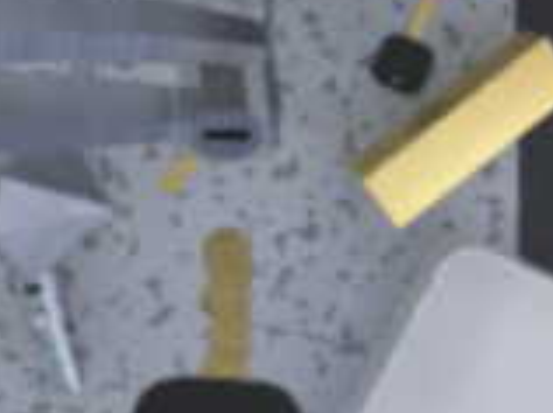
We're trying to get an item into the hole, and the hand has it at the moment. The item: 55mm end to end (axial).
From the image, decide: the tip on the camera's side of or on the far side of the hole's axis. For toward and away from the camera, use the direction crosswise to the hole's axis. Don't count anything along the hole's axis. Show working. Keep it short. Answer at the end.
Tip at (226, 231), hole at (226, 135)
Gap along the axis ≈ 27.5 mm
Pushed straight in, it lands at (219, 122)
Its miss has a component of 13.7 px towards the camera
Scale that way ≈ 3.64 px/mm
Offset = 13.7 / 3.64 = 3.8 mm
Final answer: camera's side

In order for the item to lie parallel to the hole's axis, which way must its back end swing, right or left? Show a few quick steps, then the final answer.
Tip at (226, 231)
30 mm back along its center line: (219, 386)
If it were straight, that would be at (236, 384)
The difference has a component of 17.3 px left
At about 6.5 px/mm, that's 17.3 / 6.5 = 2.7 mm
Its back end leans asin(2.7 / 30) = 5° that way, so its tip points right
Final answer: right

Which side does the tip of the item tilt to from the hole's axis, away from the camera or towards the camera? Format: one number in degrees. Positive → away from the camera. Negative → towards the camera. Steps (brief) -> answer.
Tip at (226, 231)
30 mm back along its center line: (219, 386)
If it were straight, that would be at (236, 384)
The difference has a component of 1.9 px away from the camera
At about 3.09 px/mm, that's 1.9 / 3.09 = 0.6 mm
Its back end leans asin(0.6 / 30) = 1° that way, so its tip points towards the camera
Final answer: -1

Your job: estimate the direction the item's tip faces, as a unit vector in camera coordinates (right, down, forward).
[0.06, -0.86, 0.50]

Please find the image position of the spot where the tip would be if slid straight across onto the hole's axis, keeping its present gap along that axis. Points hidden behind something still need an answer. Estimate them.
(235, 244)
